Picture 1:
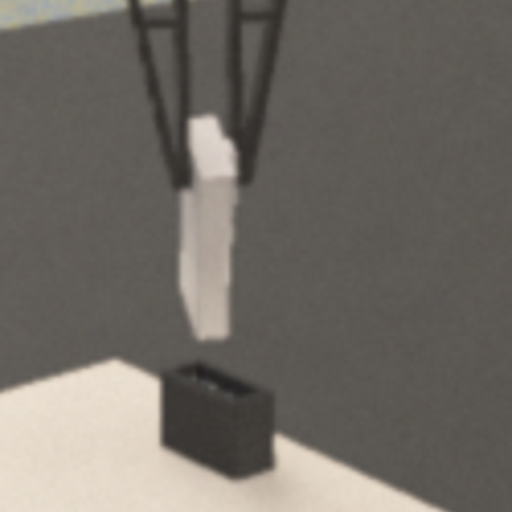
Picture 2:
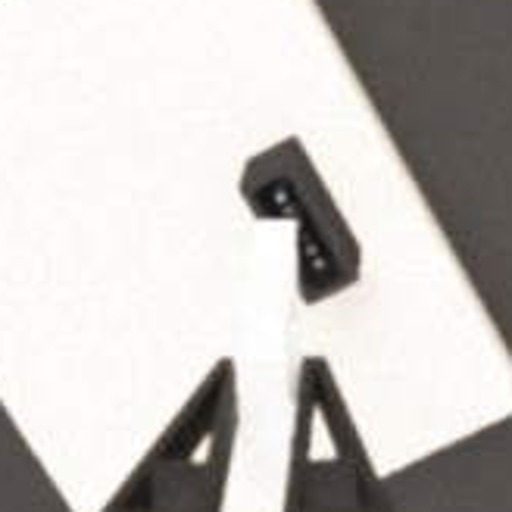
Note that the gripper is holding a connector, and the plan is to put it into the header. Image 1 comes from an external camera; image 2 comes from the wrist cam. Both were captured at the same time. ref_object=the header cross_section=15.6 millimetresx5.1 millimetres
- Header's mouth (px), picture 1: (216, 380)
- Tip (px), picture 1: (203, 312)
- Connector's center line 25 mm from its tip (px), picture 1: (207, 168)
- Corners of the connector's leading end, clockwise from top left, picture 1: (179, 285), (209, 283), (227, 338), (196, 341)
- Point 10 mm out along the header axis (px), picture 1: (215, 318)
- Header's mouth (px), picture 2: (299, 234)
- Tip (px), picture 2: (278, 273)
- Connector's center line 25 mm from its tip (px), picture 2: (266, 402)
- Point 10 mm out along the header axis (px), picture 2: (295, 261)
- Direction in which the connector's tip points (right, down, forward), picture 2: [-0.03, -0.49, 0.87]
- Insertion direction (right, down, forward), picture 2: [-0.03, -0.28, 0.96]
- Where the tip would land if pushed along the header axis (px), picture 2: (283, 242)
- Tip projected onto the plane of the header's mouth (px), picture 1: (204, 384)

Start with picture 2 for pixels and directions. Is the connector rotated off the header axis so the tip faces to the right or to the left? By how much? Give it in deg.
Left, 3°

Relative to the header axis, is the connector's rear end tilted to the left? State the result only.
No

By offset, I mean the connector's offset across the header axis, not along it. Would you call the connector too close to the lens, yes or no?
No

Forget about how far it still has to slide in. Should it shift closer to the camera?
Yes

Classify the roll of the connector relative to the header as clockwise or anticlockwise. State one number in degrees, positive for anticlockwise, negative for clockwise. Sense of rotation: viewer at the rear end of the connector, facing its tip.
-28

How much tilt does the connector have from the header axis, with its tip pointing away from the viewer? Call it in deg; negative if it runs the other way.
-13

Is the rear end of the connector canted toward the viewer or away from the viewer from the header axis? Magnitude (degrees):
Away, 13°

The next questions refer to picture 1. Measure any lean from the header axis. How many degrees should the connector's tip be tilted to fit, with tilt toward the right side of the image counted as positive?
2°

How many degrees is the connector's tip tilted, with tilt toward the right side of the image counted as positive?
-2°
